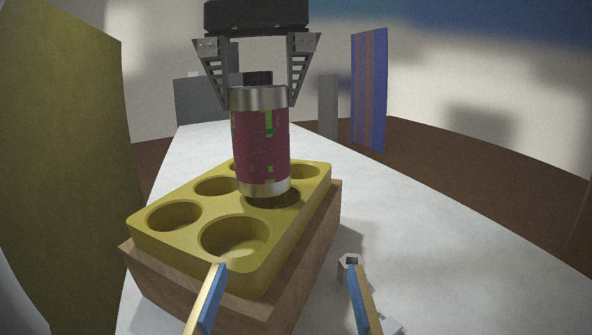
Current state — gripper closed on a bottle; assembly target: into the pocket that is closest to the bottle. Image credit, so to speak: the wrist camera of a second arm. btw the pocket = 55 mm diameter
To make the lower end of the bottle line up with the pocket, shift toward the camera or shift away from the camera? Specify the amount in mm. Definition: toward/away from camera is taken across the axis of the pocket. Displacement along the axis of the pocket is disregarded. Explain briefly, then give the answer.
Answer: Lower end at (264, 186), pocket at (273, 194)
Gap along the axis ≈ 7.5 mm
Pushed straight in, it lands at (264, 193)
Its miss has a component of 1.0 px away from the camera
Scale that way ≈ 0.45 px/mm
Offset = 1.0 / 0.45 = 2.2 mm
=> Toward, 2.2 mm
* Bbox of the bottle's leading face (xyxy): [239, 177, 289, 198]
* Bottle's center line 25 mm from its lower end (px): (262, 162)
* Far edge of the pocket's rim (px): (272, 182)
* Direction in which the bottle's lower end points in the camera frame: [0.02, 0.94, 0.35]
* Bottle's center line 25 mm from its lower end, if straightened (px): (262, 162)
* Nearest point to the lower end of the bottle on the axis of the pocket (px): (273, 187)
